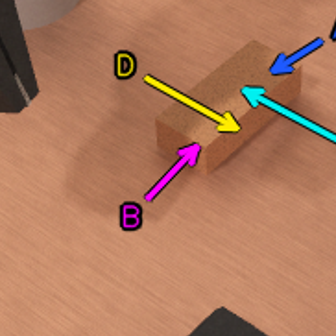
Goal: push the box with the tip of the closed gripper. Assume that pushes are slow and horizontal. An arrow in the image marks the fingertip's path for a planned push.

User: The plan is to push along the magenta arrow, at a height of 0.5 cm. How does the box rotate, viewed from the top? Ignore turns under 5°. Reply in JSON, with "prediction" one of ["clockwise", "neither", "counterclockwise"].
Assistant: {"prediction": "neither"}
